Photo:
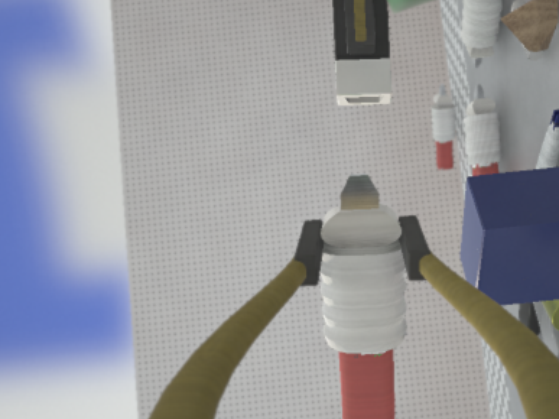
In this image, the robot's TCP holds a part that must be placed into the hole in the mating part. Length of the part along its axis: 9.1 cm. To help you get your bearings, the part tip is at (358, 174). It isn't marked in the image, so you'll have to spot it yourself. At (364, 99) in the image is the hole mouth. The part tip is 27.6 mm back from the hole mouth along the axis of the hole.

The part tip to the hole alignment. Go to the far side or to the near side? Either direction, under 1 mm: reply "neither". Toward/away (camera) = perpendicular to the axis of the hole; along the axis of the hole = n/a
Far side
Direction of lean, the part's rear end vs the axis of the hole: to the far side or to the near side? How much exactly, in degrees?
Far side, 20°
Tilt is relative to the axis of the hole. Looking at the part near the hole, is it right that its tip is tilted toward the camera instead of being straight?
Yes
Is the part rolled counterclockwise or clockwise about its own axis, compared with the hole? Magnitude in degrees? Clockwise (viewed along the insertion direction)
0°
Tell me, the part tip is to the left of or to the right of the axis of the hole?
Left
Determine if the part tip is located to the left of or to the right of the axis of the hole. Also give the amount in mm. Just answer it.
Left, 3 mm
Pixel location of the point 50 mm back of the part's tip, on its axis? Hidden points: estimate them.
(364, 316)
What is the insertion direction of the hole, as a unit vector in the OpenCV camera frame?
[-0.05, -1.00, 0.04]
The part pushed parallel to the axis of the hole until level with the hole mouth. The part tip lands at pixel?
(354, 89)
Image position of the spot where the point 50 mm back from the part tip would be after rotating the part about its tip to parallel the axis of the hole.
(366, 332)
